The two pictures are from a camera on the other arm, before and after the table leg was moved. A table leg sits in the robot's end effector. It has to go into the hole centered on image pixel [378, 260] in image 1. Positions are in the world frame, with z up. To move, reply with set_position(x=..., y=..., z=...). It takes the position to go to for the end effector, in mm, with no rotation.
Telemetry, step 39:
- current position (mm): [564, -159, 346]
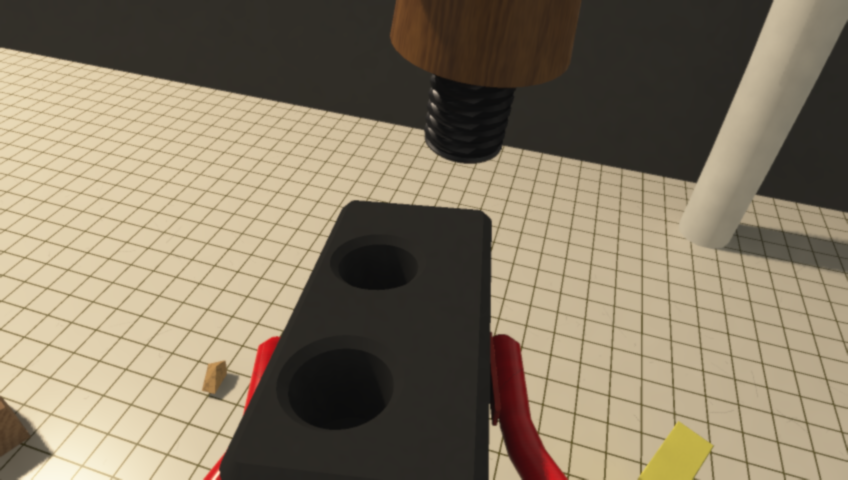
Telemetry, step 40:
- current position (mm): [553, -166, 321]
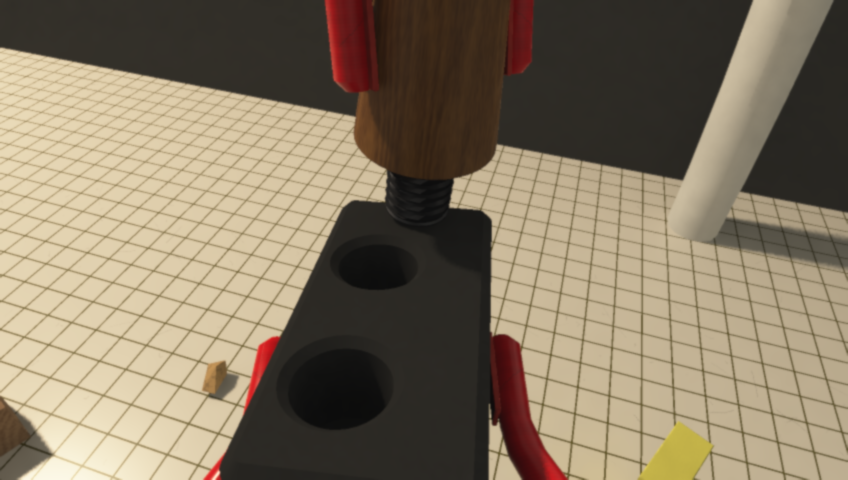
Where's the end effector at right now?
[553, -166, 321]
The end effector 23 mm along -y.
set_position(x=553, y=-189, z=321)
